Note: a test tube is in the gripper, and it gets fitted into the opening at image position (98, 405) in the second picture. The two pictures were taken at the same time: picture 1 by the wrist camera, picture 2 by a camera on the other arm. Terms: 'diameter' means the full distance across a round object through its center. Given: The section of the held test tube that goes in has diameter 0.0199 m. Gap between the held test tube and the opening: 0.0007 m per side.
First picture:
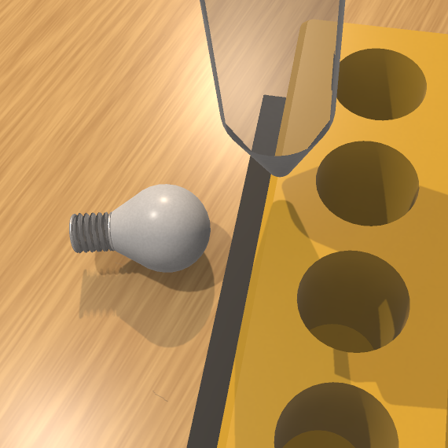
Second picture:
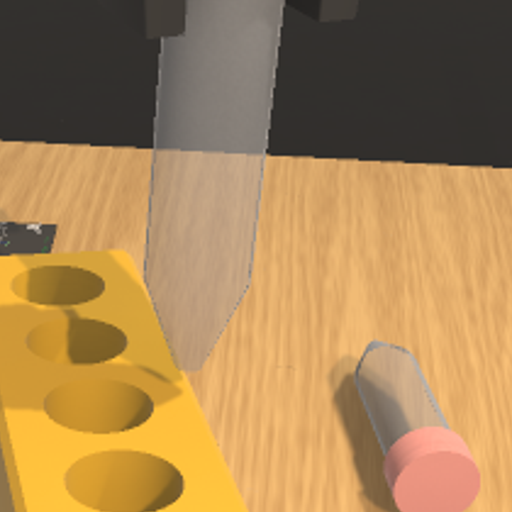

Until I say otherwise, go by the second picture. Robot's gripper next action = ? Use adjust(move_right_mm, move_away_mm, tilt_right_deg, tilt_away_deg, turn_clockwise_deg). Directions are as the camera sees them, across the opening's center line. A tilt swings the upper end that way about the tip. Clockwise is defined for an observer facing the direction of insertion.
adjust(-16.7, -7.0, -1, -4, 0)
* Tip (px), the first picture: [280, 166]
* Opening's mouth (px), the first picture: [367, 182]
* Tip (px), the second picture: [188, 366]
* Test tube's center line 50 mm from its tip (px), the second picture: [213, 104]
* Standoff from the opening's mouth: 5.5 mm
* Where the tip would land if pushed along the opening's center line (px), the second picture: [185, 391]
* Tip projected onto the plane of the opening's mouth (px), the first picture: [279, 182]
